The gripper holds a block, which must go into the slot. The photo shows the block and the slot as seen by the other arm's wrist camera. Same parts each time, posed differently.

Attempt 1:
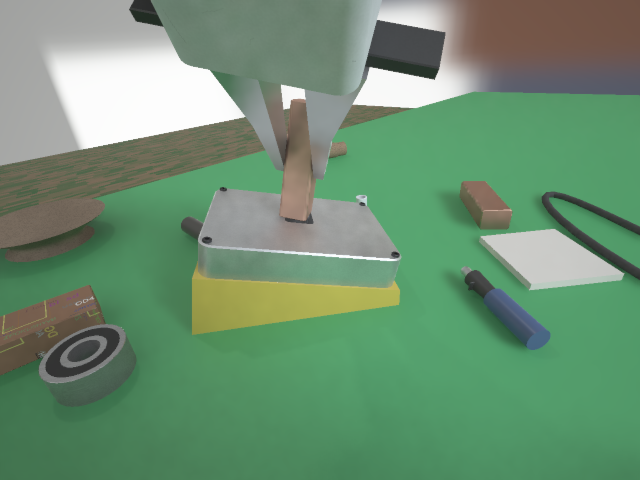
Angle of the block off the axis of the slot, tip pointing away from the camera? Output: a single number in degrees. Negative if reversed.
-2
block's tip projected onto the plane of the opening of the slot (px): [295, 214]

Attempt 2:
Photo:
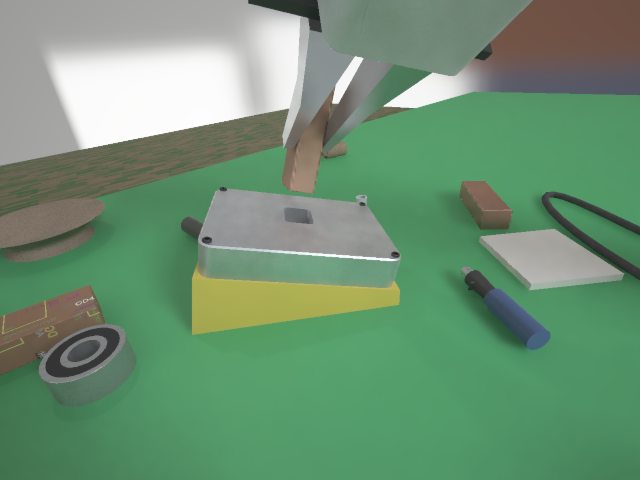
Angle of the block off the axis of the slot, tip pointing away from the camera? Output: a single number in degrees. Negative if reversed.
-8
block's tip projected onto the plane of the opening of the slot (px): [294, 205]

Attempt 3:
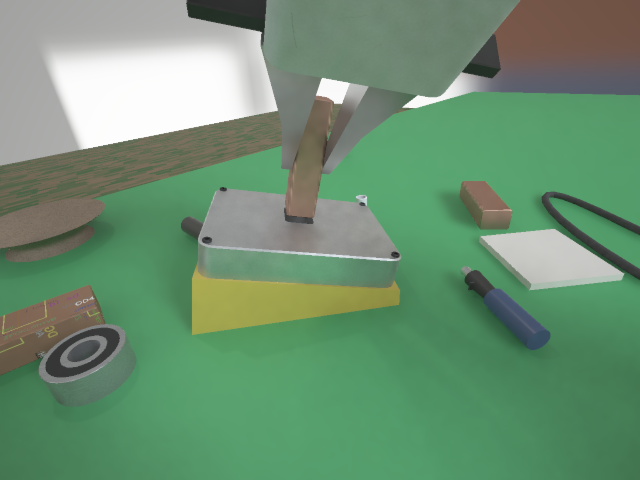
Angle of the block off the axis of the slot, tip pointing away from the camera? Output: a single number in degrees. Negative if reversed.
0
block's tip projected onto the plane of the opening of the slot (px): [298, 215]

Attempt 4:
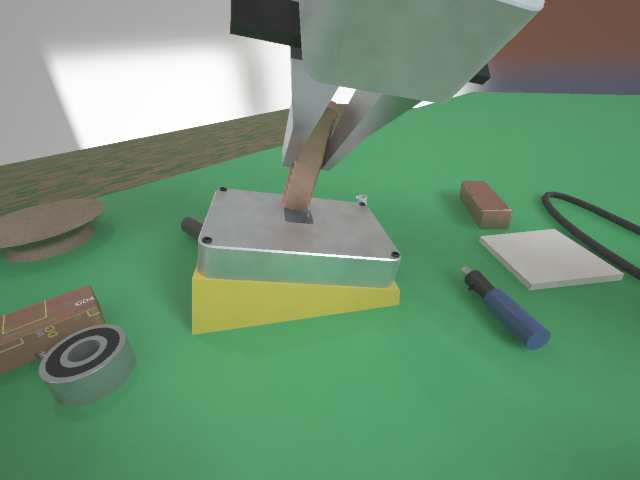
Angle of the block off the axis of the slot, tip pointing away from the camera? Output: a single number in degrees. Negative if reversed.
4
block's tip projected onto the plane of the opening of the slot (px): [294, 205]

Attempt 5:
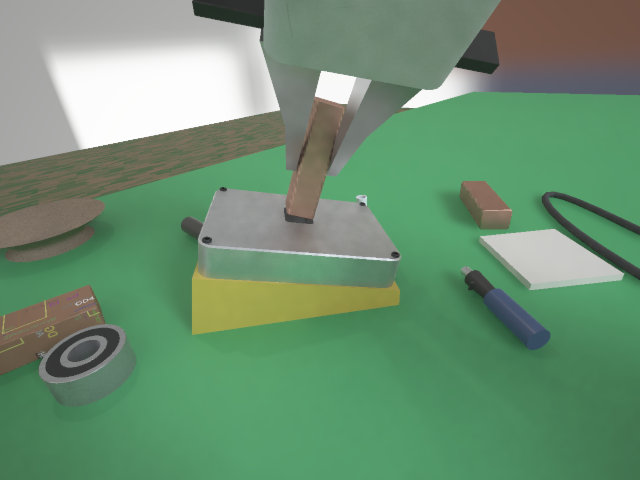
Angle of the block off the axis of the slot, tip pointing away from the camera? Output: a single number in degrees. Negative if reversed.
-1
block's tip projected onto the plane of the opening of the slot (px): [298, 214]

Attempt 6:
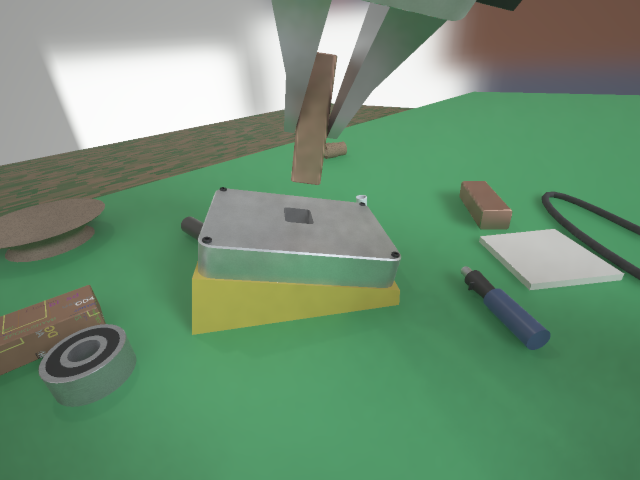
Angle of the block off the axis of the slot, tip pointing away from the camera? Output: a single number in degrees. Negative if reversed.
-1
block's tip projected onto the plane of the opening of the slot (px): [300, 215]

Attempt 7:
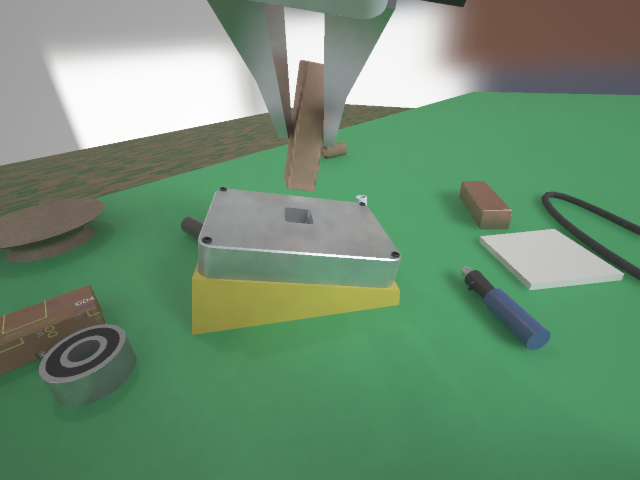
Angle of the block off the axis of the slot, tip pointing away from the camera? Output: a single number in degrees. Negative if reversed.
0
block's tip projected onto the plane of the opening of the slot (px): [294, 213]

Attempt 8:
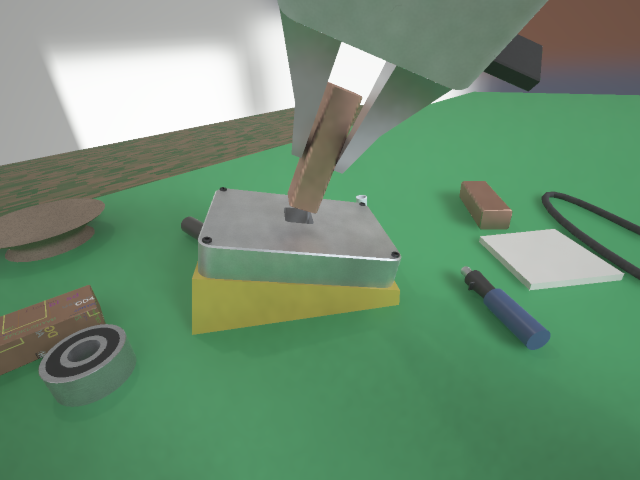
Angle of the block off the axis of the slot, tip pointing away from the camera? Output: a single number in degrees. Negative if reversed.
-1
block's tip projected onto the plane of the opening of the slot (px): [299, 220]
